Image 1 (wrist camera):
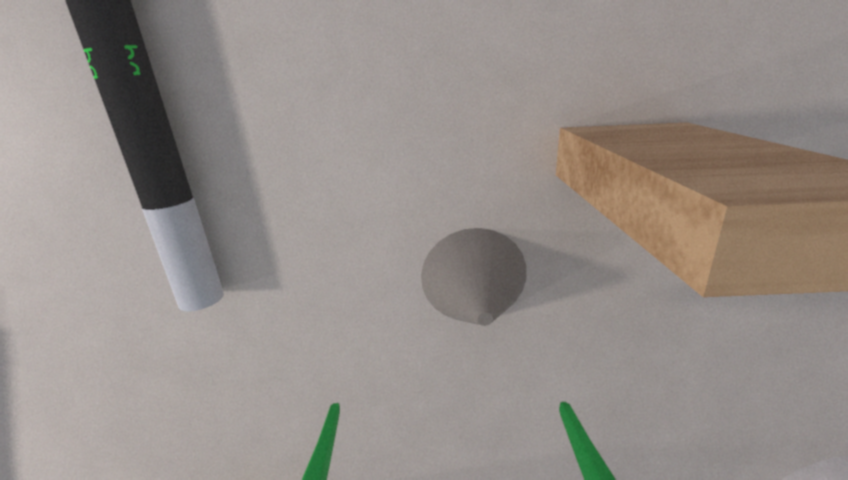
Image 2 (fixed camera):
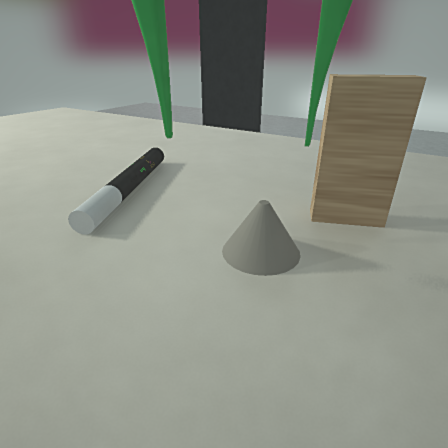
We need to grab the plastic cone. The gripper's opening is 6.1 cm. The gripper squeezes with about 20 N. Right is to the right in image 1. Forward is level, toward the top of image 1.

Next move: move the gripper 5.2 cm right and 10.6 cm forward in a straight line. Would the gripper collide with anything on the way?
Yes
